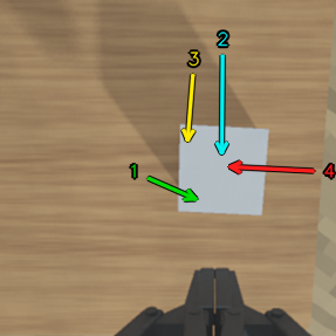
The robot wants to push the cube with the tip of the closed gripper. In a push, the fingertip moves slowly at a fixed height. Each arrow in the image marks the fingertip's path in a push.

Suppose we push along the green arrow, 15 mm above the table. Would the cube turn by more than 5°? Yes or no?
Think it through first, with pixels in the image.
The push goes from (148, 178) to (195, 198).
In the image, it goes mostly right.
The center of mass is at (221, 167).
The push's line passes below the center of mass.
Pushing right, below the center of mass, turns it counterclockwise.
Answer: Yes
